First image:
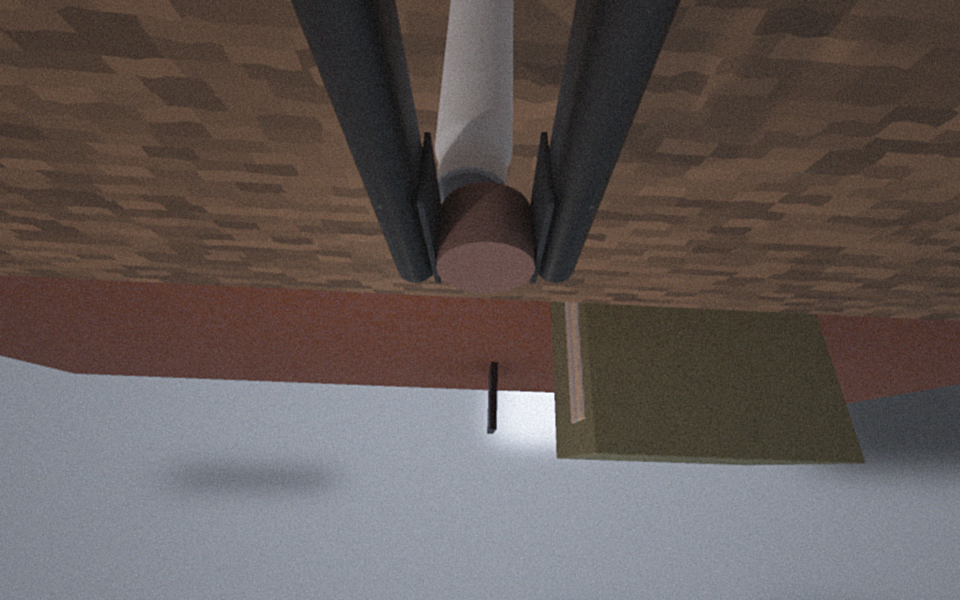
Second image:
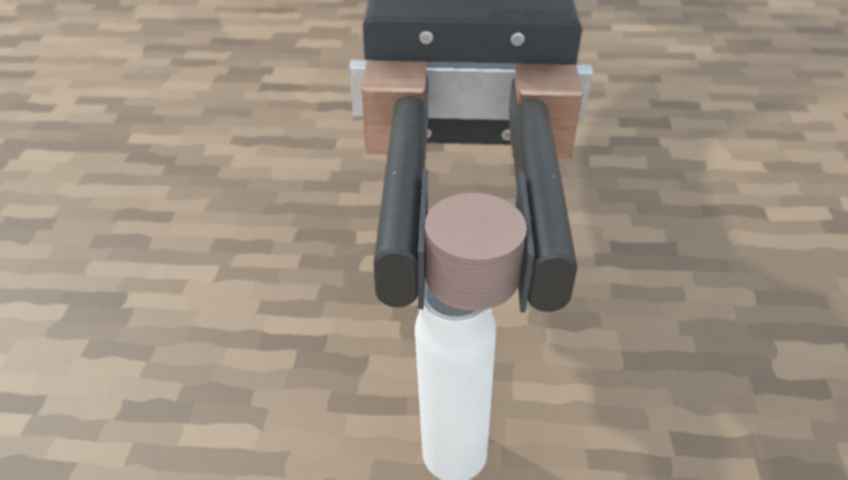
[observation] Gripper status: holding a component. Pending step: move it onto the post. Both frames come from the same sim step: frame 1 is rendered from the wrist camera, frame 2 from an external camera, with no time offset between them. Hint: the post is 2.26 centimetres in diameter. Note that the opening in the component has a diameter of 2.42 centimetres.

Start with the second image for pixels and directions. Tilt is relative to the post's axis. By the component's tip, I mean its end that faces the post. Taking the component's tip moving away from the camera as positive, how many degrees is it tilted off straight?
-2.9°
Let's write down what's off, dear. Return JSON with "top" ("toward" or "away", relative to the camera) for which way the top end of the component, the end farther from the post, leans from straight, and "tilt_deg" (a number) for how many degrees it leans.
{"top": "away", "tilt_deg": 2.9}
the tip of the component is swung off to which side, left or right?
left
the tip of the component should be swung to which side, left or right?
right
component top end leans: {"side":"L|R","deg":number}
{"side":"R","deg":1.7}
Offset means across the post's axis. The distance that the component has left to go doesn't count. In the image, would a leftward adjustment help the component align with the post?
Yes
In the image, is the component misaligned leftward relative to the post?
No
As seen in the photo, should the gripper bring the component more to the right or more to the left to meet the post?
It should bring it more to the left.
